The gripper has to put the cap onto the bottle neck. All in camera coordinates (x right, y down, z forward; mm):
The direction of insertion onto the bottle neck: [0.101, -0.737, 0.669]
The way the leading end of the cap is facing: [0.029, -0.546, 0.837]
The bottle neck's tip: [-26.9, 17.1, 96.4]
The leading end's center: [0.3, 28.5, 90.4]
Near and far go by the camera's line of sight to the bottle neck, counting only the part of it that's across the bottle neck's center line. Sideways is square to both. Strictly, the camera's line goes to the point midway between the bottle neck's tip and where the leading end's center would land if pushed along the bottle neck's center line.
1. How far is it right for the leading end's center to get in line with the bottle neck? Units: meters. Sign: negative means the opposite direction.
-0.028

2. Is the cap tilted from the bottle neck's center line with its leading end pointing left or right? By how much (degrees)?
Left, 0.9°

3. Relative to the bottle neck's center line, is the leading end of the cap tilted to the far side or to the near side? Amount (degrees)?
Far side, 15.2°
